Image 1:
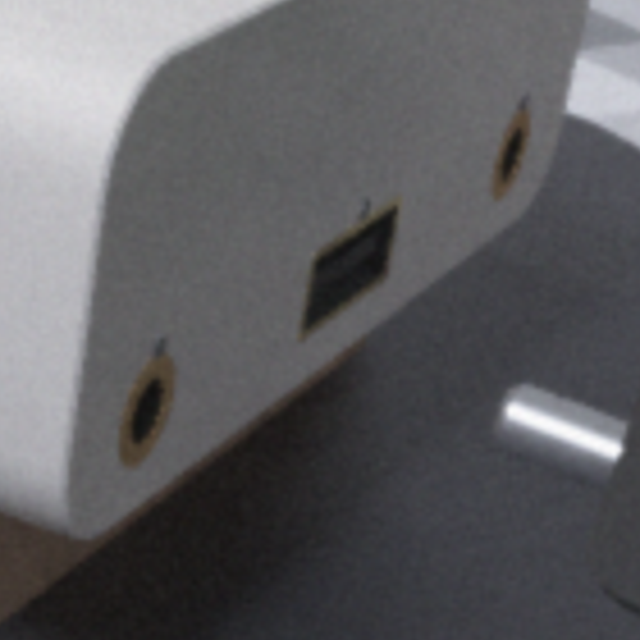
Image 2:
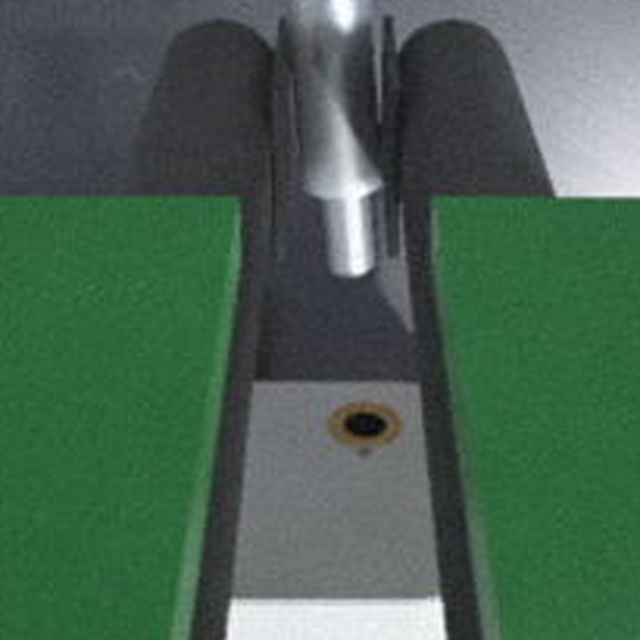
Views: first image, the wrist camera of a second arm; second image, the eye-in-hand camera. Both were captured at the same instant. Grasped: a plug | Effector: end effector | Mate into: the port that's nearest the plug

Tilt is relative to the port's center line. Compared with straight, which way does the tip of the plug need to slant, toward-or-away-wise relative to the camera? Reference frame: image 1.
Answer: Away from the camera
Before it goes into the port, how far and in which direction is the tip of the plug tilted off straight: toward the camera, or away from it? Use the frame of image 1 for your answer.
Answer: 7° toward the camera
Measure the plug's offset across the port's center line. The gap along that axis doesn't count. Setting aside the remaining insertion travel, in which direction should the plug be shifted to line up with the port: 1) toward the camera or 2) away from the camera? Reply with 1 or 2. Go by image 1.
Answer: 2
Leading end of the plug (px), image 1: (501, 413)
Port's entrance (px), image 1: (146, 410)
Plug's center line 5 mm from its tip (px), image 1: (561, 436)
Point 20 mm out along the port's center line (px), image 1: (369, 487)
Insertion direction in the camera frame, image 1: [-0.88, -0.36, 0.32]
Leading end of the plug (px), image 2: (351, 269)
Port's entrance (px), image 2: (364, 424)
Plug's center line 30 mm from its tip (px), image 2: (328, 20)
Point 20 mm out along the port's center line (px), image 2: (366, 292)
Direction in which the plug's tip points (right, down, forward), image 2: [0.09, 0.94, 0.32]
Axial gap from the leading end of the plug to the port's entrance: 29 mm
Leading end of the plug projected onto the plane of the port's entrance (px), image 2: (350, 468)
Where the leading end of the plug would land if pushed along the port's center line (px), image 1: (172, 304)
